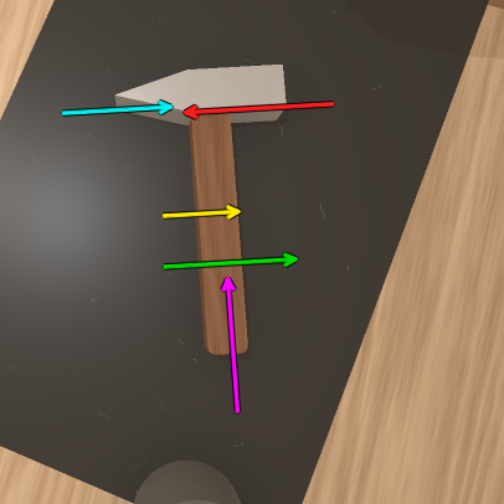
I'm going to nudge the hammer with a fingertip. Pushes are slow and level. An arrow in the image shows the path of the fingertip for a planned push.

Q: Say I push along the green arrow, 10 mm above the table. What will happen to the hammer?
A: It slides, and turns counterclockwise by about 35° (seen from above).
